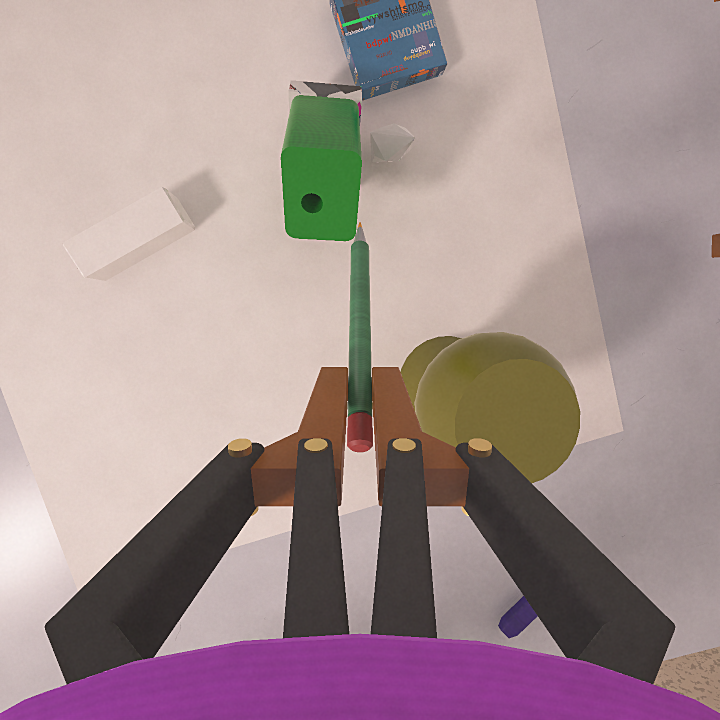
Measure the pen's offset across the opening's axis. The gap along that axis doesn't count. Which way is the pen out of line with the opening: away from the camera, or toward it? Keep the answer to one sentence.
It is out of line toward the camera.
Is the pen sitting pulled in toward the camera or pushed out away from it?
Pulled in toward the camera, 10.7 mm.
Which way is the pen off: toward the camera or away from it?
Toward the camera, 10.7 mm.
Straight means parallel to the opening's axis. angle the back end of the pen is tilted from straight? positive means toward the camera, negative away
-4°
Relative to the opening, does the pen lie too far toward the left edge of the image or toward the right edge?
It lies too far toward the right edge.
